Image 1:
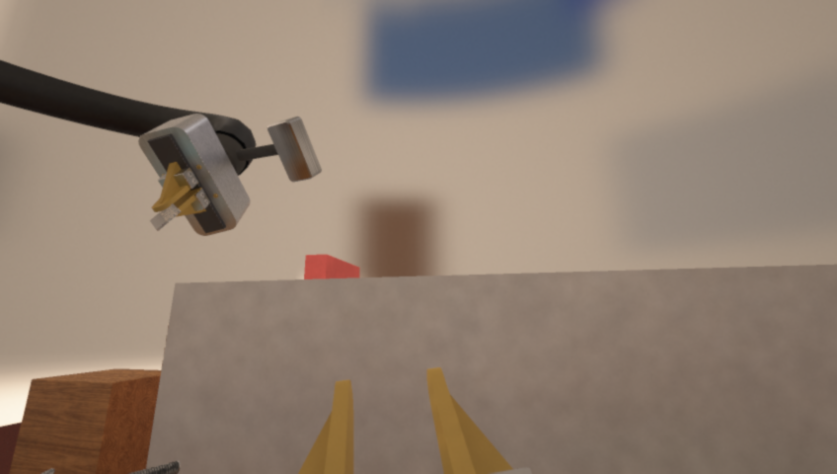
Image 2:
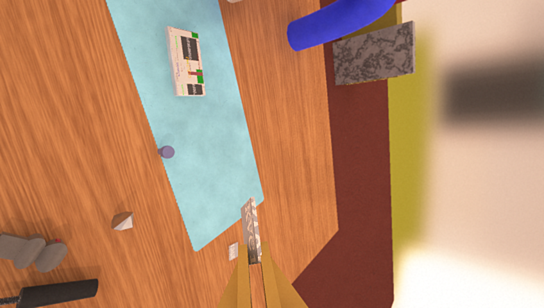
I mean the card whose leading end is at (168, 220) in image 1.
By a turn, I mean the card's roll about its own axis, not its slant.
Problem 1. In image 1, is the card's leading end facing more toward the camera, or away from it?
toward
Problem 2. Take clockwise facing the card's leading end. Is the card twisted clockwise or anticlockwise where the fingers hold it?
anticlockwise
